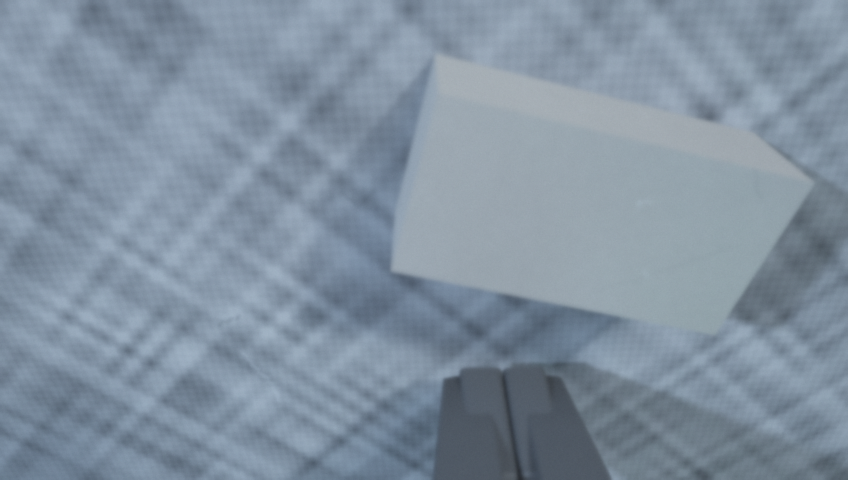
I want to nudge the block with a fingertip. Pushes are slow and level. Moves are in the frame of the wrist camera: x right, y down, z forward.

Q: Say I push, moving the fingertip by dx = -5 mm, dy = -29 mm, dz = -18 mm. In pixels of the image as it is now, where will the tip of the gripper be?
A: (479, 194)

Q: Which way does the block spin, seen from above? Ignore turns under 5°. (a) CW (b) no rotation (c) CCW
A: a

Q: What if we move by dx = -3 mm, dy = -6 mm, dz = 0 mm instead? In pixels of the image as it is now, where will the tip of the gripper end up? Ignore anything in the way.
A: (484, 352)
